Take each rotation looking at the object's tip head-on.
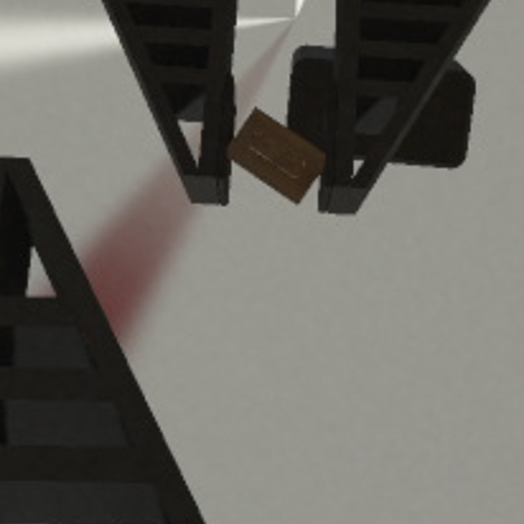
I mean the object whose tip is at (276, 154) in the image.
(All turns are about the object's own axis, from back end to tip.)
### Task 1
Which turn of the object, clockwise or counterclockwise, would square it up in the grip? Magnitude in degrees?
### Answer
Counterclockwise, 30 degrees
